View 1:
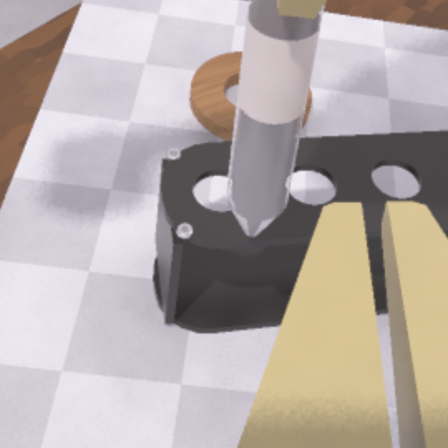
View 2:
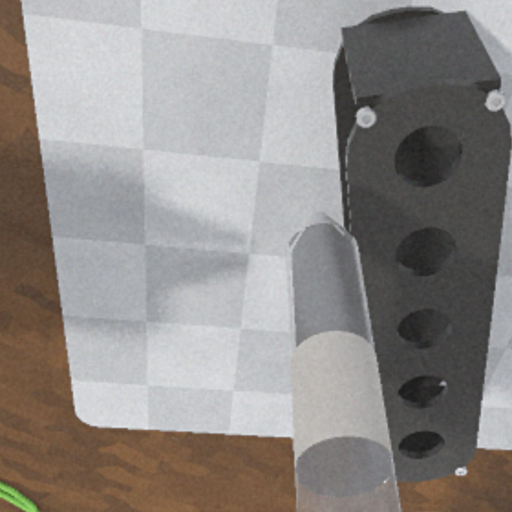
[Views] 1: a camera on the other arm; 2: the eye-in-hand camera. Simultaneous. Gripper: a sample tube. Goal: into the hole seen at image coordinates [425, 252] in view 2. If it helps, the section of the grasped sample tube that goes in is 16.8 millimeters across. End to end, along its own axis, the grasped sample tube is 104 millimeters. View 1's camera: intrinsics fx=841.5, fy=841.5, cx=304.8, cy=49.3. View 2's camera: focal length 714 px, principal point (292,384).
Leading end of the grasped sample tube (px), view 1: (251,230)
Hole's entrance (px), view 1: (311,184)
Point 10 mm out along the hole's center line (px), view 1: (316,163)
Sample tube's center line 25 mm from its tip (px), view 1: (260,171)
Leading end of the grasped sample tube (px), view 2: (318,218)
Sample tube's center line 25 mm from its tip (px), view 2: (324,280)
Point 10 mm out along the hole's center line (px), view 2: (431,274)
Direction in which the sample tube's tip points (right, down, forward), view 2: [-0.03, -0.71, 0.70]
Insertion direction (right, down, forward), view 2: [-0.04, -0.73, 0.68]
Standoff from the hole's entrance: 17 mm
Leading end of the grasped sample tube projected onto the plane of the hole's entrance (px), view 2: (314,181)
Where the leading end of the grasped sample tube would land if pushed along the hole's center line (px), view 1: (244,266)

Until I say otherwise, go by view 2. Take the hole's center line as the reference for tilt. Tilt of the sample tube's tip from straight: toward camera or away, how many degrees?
Away, 1.7°

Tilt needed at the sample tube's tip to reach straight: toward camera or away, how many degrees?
Toward, 1.7°

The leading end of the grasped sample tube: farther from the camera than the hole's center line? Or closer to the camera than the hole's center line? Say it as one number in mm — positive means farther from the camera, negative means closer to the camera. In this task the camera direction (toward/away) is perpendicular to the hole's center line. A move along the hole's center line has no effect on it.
-31

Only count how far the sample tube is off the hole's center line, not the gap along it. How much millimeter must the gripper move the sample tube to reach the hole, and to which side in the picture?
26 mm to the right

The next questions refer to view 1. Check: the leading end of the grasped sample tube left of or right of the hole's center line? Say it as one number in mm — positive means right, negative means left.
-15

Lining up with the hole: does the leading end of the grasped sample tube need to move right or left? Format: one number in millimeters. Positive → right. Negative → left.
15
